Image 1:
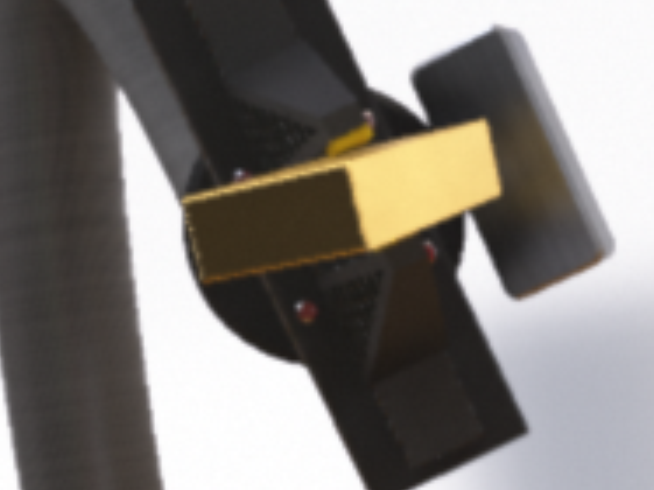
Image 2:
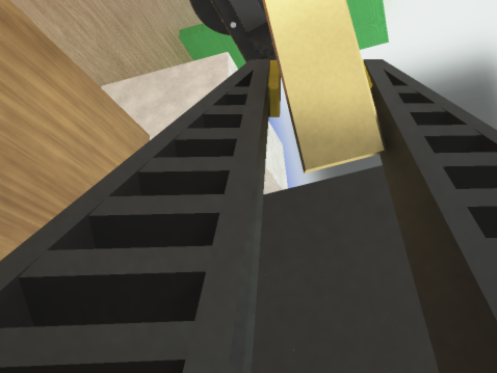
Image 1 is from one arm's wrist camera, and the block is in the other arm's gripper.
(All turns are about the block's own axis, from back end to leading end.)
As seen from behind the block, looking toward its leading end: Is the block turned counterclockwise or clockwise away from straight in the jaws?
Counterclockwise
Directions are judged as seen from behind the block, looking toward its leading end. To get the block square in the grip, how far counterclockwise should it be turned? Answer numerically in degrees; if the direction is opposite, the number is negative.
-13
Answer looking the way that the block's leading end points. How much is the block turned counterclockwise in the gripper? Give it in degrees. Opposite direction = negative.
13
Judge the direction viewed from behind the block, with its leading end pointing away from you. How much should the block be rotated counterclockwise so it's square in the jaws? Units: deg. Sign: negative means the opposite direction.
-13
